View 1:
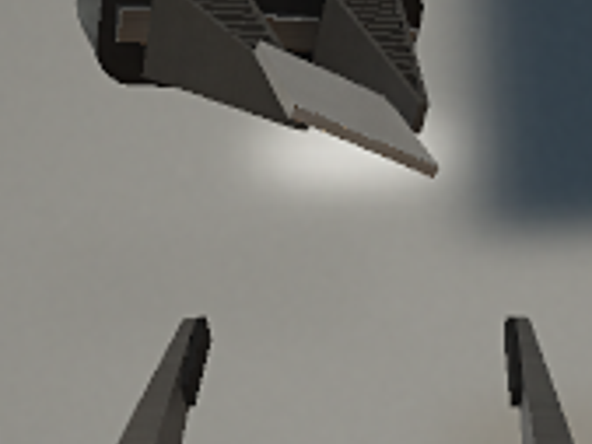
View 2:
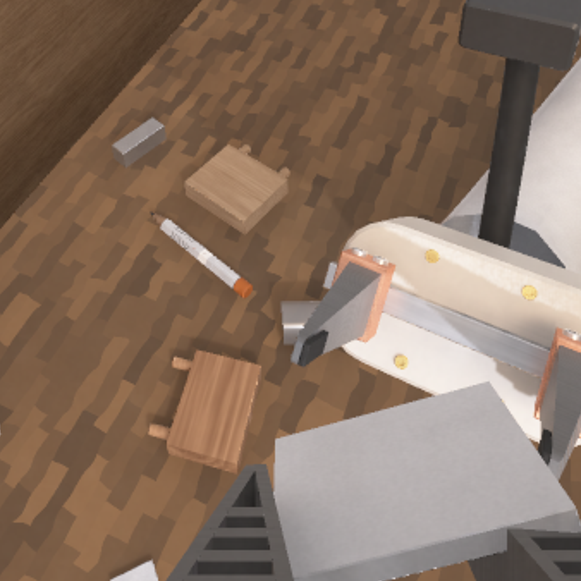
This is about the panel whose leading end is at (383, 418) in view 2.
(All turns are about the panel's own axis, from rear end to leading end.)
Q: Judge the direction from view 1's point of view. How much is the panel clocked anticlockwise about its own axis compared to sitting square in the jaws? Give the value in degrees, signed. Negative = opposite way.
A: -18
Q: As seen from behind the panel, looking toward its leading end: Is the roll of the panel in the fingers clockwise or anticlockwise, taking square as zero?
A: Anticlockwise
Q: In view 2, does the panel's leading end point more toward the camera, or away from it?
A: Away
